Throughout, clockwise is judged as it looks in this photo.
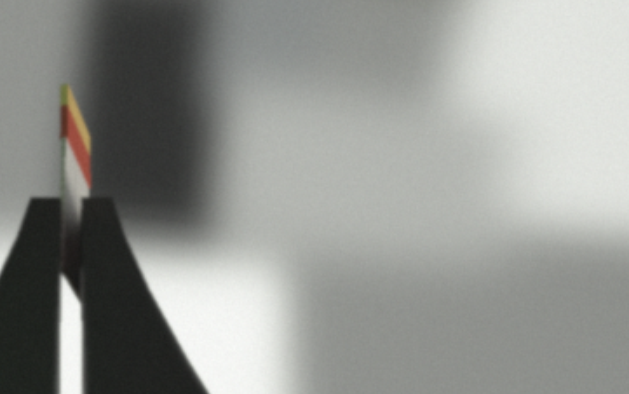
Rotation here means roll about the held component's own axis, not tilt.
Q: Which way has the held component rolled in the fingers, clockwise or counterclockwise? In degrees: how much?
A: 16 degrees counterclockwise
